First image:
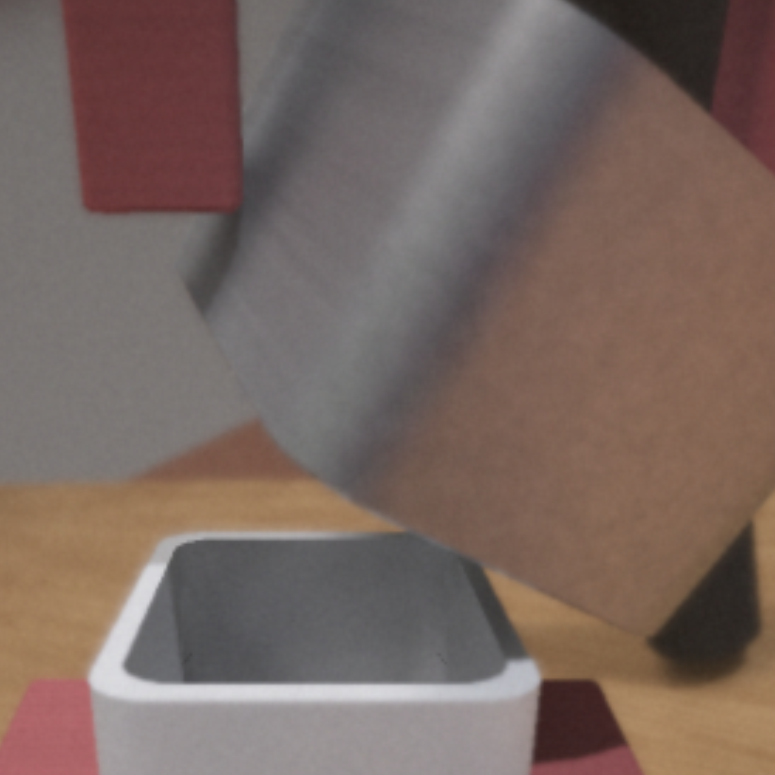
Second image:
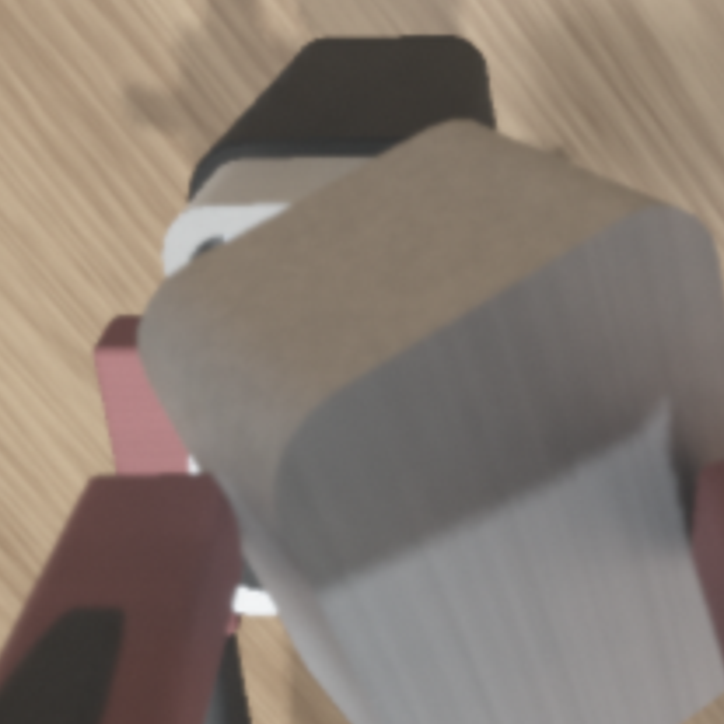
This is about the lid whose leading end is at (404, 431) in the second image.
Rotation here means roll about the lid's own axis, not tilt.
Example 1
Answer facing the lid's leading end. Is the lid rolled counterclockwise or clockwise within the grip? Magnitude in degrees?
Clockwise, 18°
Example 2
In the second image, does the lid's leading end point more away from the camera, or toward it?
Away
